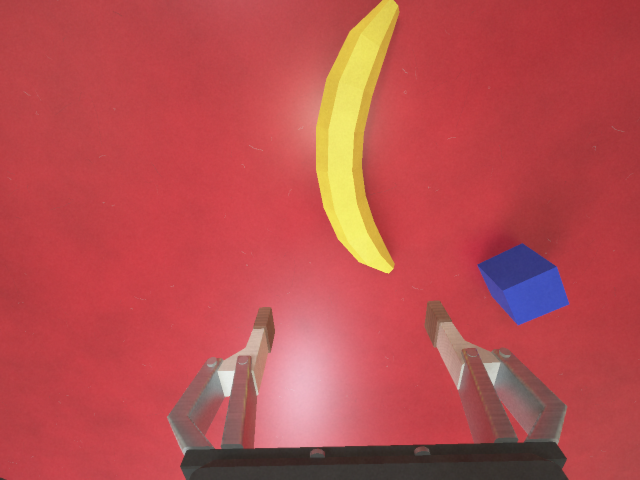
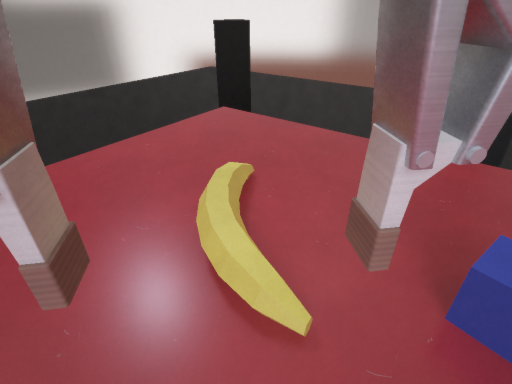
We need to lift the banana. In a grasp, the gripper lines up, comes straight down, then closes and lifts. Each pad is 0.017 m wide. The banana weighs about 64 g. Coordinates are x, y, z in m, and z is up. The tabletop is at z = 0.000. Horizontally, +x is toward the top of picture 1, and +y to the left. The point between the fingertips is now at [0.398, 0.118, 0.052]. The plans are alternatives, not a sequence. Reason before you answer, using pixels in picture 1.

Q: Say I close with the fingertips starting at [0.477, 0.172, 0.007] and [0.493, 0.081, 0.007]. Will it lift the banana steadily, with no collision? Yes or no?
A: Open fingertips: [264, 173] and [410, 147]
Their height above the table: 0.007 m
Way in: clear.
The fingers overlap it by 0.018 m from their tips.
Width at the pads: 0.029 m
Once gripped, the pads press on it about 5° from head-on.
Weight: about 64 g
Center of mass: [351, 166], 0.008 m horizontally from the middle of where it's gripped
The pads can hold that.
Answer: Yes

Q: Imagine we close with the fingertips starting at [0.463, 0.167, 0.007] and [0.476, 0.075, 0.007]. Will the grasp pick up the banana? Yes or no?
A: Open fingertips: [273, 194] and [415, 174]
Their height above the table: 0.007 m
Way in: clear.
The fingers overlap it by 0.017 m from their tips.
Width at the pads: 0.028 m
Once gripped, the pads press on it head-on.
Weight: about 64 g
Center of mass: [351, 166], 0.014 m horizontally from the middle of where it's gripped
The pads can hold that.
Answer: Yes

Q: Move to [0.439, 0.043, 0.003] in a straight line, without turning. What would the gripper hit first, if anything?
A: Path of the gripper's tip: [348, 316] to [452, 225]
Height above the table: 0.052 m to 0.003 m
After 0.064 m, a finger hits the banana at [349, 245].
Answer: The banana
